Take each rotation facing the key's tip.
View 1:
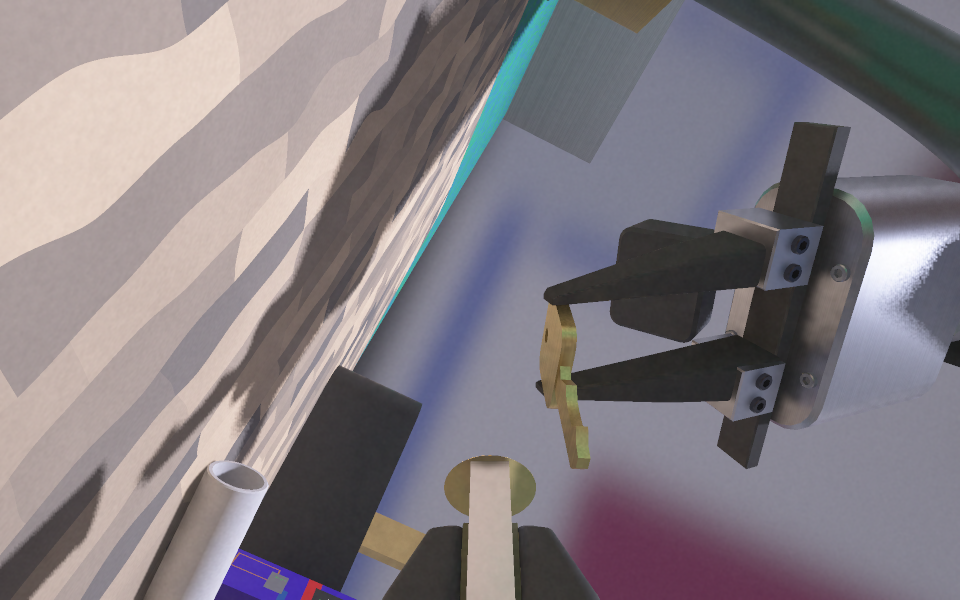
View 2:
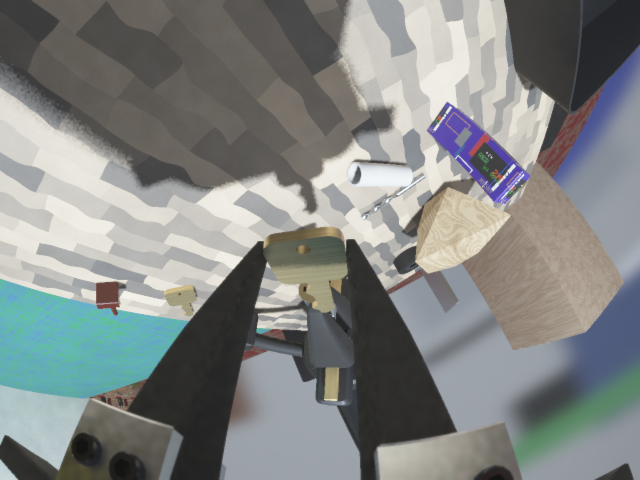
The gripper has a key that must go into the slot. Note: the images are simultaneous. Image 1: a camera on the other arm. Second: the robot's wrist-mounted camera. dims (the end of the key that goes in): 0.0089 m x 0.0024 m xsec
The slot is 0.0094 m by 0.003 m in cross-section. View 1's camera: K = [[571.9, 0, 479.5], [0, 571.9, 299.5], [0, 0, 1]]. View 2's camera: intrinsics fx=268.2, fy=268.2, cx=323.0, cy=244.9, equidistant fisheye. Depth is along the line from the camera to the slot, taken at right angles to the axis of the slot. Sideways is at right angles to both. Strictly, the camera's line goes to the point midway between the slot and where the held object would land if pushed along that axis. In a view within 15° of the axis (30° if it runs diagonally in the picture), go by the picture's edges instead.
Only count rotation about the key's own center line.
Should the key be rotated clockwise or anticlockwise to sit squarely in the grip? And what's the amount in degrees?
anticlockwise, 3 degrees
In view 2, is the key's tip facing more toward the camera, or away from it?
away
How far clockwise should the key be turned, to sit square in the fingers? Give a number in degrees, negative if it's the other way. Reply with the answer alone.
-3
